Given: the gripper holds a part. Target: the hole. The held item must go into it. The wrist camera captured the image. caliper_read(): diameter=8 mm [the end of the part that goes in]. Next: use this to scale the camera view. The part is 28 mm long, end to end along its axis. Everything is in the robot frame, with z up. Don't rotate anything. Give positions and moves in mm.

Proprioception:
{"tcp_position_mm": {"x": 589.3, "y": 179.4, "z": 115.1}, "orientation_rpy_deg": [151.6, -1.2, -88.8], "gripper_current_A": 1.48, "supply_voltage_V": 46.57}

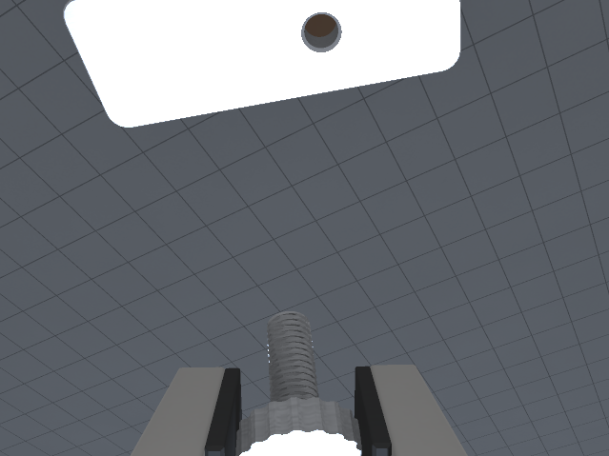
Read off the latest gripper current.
1.48 A
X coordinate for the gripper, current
589.3
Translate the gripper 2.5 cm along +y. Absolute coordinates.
{"x": 589.3, "y": 204.4, "z": 115.1}
